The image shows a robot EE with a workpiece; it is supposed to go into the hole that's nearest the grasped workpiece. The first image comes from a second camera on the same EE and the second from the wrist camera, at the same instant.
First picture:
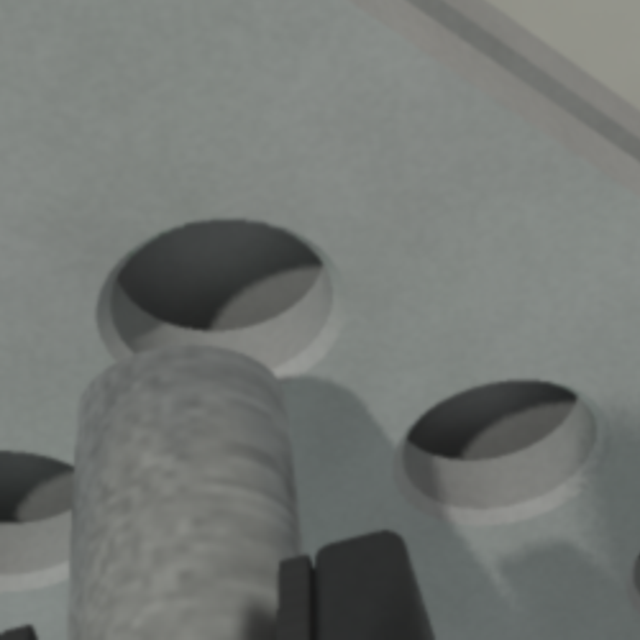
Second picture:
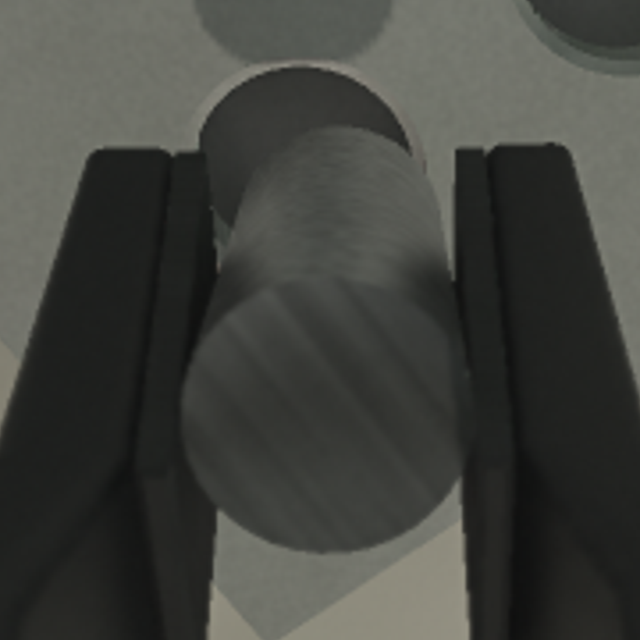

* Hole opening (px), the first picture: (223, 313)
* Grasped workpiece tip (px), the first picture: (182, 413)
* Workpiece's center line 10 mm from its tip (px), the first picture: (187, 542)
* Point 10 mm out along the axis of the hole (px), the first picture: (228, 416)
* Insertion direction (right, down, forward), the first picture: [-0.09, -0.54, 0.83]
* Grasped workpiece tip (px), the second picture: (340, 225)
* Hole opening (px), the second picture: (303, 178)
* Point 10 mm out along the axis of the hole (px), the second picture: (298, 214)
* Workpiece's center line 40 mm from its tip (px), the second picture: (330, 389)
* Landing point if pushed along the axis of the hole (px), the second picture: (342, 191)
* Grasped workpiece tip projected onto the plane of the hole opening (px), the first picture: (181, 314)

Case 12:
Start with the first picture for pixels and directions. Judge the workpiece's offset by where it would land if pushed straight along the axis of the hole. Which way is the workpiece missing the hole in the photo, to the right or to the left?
It's missing it to the left.

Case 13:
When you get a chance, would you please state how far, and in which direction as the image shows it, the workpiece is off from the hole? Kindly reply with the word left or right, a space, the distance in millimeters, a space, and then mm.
left 3.2 mm

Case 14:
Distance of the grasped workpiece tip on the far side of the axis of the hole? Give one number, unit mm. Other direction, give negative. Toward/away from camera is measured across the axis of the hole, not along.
-0.1

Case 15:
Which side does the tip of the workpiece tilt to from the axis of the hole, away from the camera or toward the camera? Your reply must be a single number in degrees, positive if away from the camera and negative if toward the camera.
-3.9

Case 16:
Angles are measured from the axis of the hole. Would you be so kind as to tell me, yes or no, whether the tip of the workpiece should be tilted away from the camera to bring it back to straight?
Yes

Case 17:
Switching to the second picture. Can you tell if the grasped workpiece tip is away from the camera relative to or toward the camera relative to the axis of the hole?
Away

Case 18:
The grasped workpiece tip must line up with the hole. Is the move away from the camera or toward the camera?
Toward
